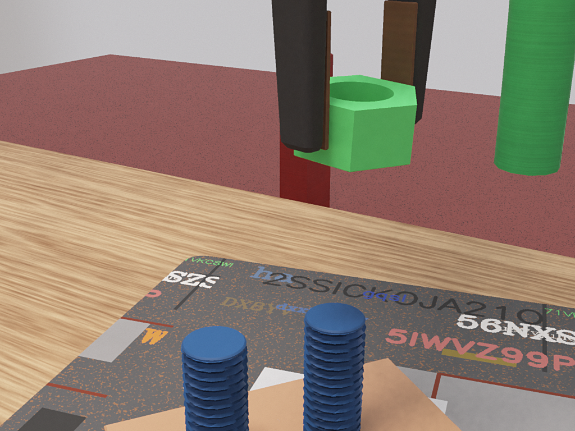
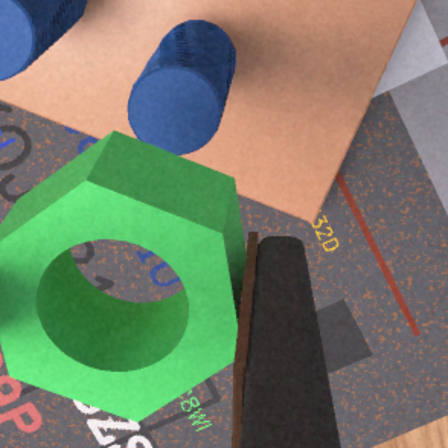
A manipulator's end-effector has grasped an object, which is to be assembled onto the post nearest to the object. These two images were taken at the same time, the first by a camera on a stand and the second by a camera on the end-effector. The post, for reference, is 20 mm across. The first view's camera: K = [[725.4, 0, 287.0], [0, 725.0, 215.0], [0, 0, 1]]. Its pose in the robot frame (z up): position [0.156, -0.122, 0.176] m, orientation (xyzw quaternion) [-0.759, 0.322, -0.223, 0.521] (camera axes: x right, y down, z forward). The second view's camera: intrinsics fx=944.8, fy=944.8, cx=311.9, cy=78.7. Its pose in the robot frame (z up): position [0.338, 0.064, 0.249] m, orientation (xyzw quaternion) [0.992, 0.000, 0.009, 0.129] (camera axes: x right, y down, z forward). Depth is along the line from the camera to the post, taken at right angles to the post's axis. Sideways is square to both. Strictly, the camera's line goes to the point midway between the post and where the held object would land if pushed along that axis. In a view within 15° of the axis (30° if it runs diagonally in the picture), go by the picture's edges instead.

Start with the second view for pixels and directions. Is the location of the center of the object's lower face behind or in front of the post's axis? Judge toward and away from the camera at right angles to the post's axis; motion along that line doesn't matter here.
behind
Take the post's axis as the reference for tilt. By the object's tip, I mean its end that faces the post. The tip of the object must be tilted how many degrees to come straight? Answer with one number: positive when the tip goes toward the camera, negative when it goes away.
-5°
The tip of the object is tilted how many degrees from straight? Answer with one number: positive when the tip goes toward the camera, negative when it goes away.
+5°
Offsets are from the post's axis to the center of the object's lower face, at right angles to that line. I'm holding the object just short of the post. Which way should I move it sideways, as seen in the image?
Left.
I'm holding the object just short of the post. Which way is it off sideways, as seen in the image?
Right.
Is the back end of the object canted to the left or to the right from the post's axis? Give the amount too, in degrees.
0°
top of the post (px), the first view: [335, 316]
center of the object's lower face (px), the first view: [352, 148]
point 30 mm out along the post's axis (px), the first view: [337, 228]
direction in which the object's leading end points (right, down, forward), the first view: [-0.03, 0.90, 0.43]
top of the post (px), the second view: [174, 111]
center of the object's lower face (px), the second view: [137, 243]
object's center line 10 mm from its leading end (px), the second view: [123, 279]
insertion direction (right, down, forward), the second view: [-0.02, -0.26, 0.97]
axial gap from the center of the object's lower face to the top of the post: 55 mm
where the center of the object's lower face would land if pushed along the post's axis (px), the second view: [180, 129]
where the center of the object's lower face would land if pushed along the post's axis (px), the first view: [346, 318]
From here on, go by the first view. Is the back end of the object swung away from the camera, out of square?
No
